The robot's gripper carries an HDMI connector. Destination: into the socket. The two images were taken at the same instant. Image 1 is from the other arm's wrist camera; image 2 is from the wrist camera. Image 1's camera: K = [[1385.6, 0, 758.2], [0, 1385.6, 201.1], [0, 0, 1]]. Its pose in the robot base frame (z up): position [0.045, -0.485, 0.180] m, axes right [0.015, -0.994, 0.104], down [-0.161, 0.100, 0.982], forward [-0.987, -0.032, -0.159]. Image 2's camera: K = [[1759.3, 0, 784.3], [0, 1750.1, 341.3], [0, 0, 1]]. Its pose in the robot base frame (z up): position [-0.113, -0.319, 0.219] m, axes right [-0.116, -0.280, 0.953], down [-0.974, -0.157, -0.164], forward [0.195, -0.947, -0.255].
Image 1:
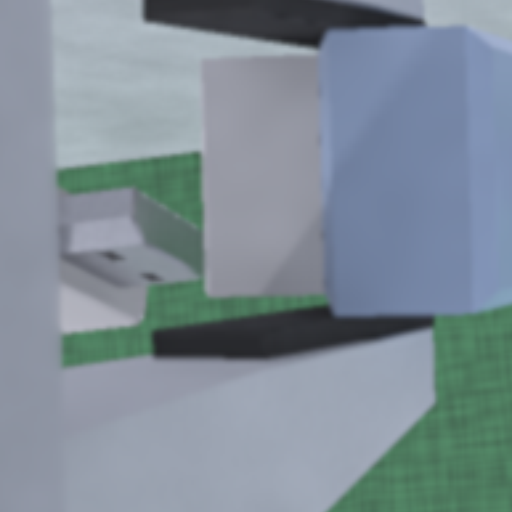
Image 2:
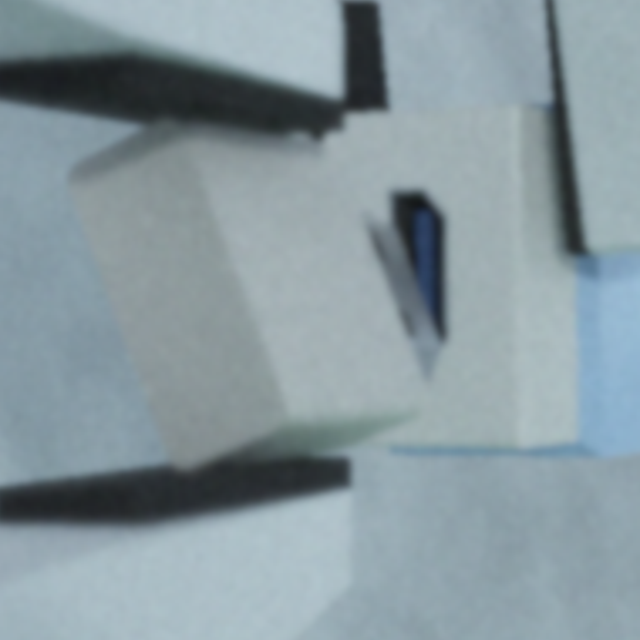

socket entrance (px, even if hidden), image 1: (285, 179)
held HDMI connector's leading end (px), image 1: (178, 238)
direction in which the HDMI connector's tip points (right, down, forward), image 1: [0.98, -0.12, -0.14]
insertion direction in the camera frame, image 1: [0.99, -0.03, -0.13]
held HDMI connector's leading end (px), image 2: (394, 298)
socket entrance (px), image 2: (419, 278)
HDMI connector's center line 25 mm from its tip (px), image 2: (201, 294)
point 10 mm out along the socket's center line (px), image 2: (348, 275)
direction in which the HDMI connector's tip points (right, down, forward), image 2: [0.27, -0.01, 0.96]
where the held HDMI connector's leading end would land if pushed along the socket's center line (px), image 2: (472, 300)
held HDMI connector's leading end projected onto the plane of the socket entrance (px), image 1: (296, 235)
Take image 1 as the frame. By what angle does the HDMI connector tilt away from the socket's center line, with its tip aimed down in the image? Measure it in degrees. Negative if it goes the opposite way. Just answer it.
-5
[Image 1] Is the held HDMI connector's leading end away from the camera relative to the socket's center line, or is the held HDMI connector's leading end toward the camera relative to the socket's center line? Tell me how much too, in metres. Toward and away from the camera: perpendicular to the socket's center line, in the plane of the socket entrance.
away, 0.0019 m
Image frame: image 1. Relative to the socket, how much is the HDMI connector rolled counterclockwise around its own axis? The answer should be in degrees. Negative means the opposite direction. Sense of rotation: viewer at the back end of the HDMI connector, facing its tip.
22
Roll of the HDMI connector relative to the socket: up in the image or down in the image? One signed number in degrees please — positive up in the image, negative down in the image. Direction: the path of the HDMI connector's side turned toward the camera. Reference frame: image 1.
22
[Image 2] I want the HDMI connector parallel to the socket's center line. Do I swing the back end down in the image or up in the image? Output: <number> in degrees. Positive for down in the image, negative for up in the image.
0
